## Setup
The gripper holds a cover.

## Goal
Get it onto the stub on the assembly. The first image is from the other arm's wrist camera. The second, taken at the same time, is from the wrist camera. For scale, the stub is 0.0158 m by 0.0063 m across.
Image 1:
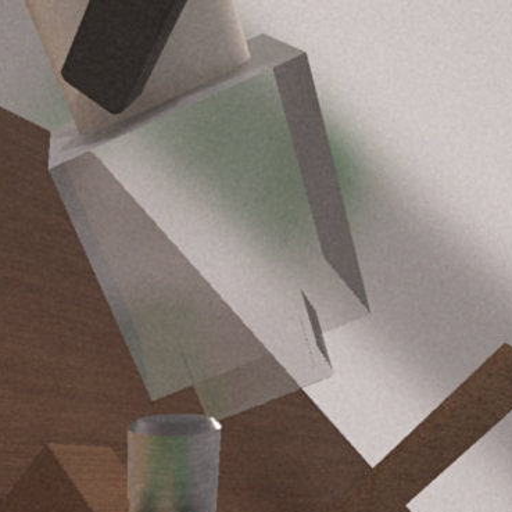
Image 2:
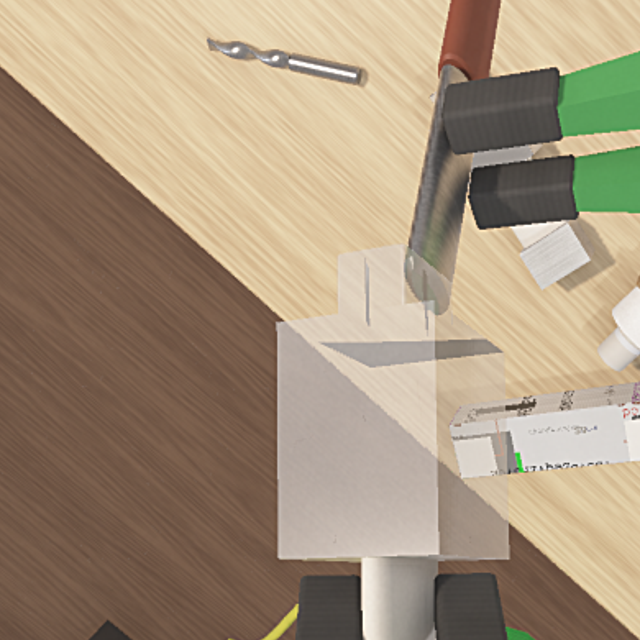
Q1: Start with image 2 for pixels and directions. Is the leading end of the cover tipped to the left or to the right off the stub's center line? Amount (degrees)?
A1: left, 11.1°
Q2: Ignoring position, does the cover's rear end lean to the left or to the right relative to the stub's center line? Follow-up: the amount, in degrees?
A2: right, 11.1°
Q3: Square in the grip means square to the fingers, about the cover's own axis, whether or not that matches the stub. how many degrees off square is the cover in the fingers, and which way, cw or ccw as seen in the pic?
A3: 24.8° ccw
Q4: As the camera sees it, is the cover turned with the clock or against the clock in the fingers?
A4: against
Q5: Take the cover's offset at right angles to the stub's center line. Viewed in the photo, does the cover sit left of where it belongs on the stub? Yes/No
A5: Yes
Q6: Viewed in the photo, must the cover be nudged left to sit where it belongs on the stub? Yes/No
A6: No
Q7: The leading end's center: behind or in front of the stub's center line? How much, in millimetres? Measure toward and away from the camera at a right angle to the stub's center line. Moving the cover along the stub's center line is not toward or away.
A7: in front, 13.3 mm
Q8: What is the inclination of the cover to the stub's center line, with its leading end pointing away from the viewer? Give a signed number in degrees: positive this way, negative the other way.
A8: -19.1
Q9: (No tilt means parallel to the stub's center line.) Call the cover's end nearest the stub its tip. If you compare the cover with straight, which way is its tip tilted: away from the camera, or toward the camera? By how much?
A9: Toward the camera, 19.1 degrees
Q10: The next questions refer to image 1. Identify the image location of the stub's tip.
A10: (174, 418)
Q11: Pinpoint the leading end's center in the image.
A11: (264, 384)
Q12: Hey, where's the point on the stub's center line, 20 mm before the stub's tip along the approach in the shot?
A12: (177, 301)
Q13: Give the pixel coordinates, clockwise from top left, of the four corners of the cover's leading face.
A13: (199, 392), (316, 346), (335, 376), (209, 425)
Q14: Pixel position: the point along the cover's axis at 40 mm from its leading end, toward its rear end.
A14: (178, 138)
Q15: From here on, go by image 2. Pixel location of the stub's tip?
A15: (425, 293)
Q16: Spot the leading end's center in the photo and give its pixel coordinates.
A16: (397, 268)
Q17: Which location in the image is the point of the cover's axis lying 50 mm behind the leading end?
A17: (402, 588)
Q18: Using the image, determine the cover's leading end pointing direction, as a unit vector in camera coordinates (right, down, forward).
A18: [-0.01, -1.00, 0.08]
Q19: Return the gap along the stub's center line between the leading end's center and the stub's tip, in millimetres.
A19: 6.2 mm
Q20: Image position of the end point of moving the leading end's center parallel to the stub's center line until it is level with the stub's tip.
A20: (403, 237)
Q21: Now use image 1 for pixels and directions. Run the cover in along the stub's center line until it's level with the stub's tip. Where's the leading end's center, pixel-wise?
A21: (261, 418)
